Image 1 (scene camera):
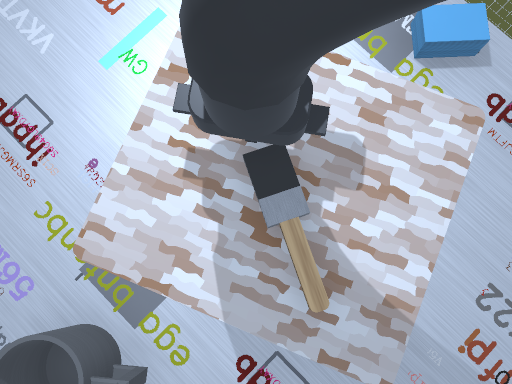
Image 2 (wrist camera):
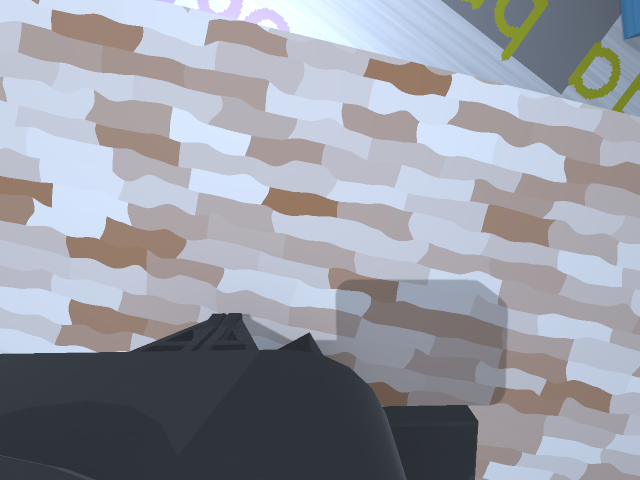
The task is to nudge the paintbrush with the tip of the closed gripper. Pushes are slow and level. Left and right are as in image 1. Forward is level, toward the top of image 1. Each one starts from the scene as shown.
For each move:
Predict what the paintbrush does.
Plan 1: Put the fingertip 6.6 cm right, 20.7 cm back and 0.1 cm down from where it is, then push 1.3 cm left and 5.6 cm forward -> It slides along with almost no turn.
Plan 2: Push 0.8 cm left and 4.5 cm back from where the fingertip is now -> It slides, and turns counterclockwise by about 15° (seen from above).
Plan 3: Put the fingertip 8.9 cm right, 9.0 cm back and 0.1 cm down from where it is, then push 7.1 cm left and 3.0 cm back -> It slides, and turns clockwise by about 30° (seen from above).
